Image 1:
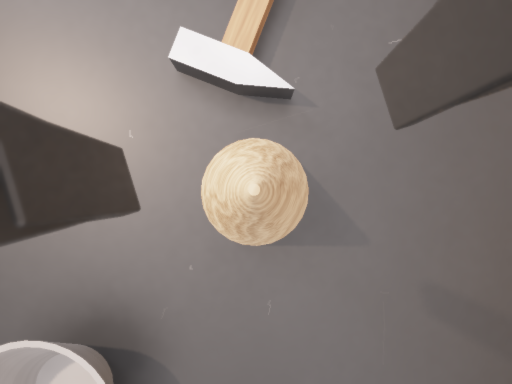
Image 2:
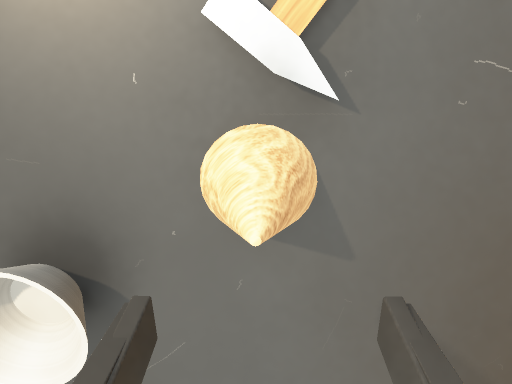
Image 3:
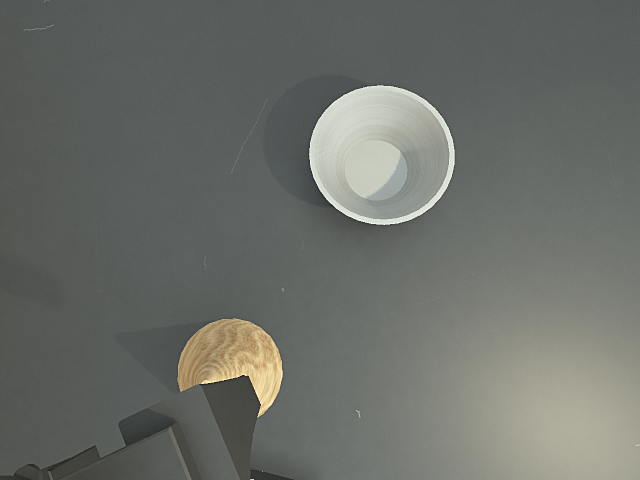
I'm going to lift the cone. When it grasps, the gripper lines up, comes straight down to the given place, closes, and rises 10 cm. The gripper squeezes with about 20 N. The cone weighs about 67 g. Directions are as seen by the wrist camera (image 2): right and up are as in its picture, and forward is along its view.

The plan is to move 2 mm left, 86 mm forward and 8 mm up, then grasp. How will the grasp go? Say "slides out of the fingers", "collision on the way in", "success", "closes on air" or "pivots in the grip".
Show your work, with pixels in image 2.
Open fingertips: [196, 245] and [320, 245]
Their height above the table: 51 mm
Way in: clear.
The fingers overlap it by 9 mm from their tips.
They meet a corner or a slope.
That's too steep for friction to hold.
Answer: slides out of the fingers

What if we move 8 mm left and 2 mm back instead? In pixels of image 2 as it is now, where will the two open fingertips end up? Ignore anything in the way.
[125, 320] and [354, 321]

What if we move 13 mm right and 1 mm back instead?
[198, 318] and [425, 319]

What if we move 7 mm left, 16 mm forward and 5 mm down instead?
[148, 316] and [342, 317]
